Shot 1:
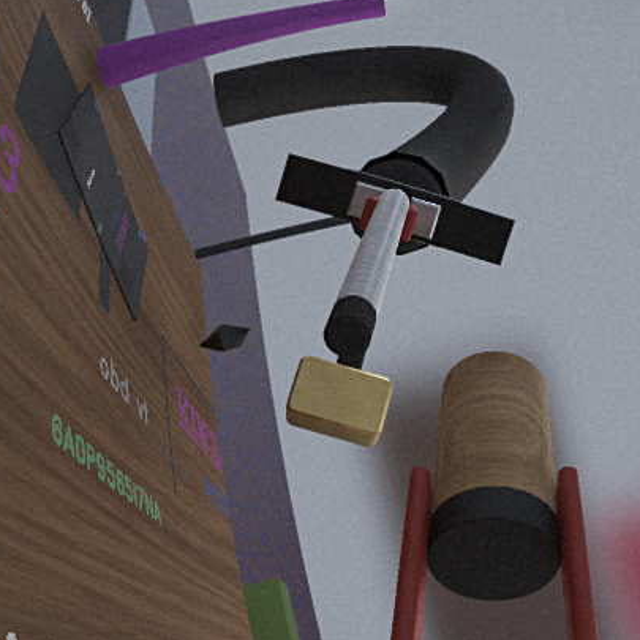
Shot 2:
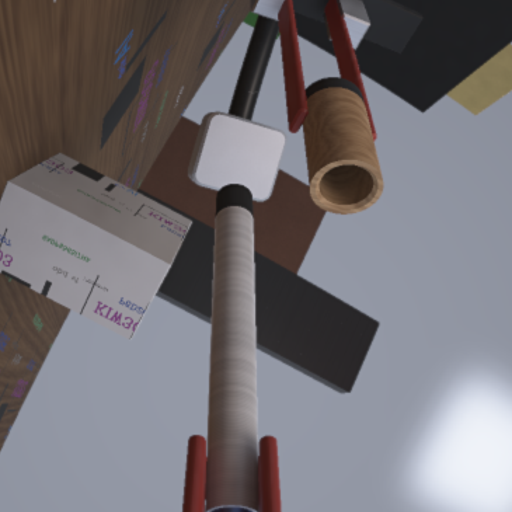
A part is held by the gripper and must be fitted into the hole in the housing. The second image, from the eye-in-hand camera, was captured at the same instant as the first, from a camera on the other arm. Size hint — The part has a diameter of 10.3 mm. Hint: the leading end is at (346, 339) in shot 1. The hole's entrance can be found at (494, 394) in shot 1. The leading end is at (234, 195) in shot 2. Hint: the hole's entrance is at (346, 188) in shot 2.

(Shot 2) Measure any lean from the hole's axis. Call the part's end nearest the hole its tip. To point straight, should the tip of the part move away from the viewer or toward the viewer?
toward
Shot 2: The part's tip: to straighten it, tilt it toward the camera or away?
Toward, by 4.6°.
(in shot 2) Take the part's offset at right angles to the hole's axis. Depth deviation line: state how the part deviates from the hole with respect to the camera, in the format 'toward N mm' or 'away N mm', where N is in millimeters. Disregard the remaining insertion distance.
toward 4.4 mm
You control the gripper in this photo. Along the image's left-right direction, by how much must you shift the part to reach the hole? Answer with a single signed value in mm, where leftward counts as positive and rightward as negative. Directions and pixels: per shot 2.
-32.5 mm
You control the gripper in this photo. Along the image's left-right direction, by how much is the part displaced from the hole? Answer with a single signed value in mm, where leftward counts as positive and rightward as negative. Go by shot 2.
+32.5 mm
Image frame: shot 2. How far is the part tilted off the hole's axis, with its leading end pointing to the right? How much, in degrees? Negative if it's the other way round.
-0.8
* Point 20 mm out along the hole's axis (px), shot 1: (494, 342)
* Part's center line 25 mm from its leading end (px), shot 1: (362, 289)
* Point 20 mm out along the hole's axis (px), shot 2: (354, 236)
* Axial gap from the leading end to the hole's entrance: 4.9 mm
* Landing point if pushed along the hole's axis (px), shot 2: (234, 184)
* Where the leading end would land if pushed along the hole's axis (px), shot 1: (342, 352)
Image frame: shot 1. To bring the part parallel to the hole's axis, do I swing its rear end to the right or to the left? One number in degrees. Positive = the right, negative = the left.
0.5
